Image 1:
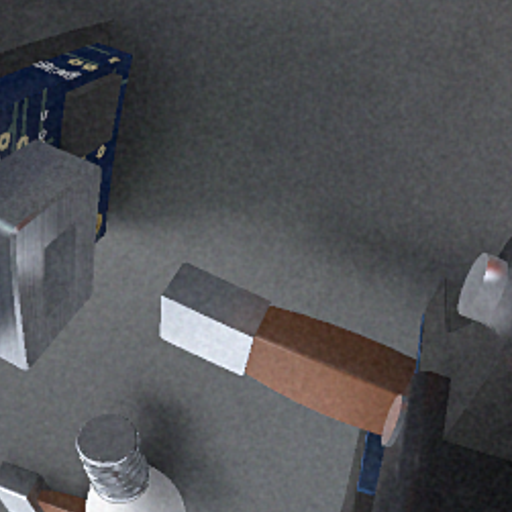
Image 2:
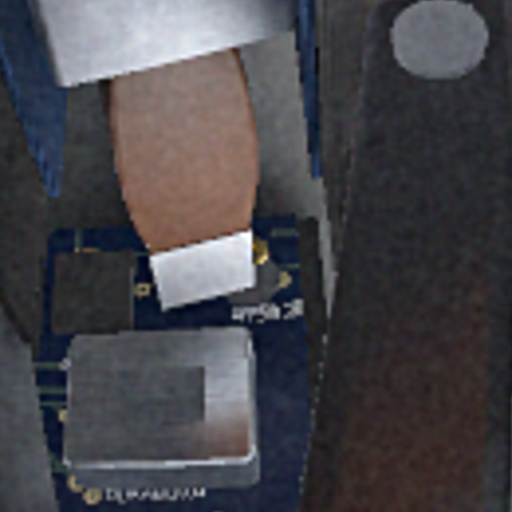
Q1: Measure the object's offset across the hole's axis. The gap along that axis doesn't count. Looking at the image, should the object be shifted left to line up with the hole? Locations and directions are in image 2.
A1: Yes

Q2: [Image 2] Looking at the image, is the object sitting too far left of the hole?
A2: No

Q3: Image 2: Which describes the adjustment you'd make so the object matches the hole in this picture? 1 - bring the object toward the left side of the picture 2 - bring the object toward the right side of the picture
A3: 1

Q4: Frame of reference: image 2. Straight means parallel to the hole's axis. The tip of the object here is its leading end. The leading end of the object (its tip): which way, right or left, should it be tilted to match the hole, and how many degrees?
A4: Right, 2°

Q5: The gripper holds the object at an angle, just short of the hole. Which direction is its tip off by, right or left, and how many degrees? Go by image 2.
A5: Left, 2 degrees

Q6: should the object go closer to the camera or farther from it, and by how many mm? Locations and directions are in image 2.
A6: closer to the camera, 7 mm

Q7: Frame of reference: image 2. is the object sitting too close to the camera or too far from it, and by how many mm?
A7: too far from the camera, 7 mm

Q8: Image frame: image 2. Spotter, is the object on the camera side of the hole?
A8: No

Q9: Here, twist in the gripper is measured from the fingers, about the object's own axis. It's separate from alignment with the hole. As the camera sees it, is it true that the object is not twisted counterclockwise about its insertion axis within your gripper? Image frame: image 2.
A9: No

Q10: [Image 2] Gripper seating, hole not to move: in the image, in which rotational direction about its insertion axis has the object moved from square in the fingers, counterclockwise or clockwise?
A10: Counterclockwise

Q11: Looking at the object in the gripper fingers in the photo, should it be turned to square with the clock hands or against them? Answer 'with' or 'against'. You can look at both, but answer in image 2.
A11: with

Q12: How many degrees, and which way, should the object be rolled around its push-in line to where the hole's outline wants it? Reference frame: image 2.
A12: 13° clockwise.
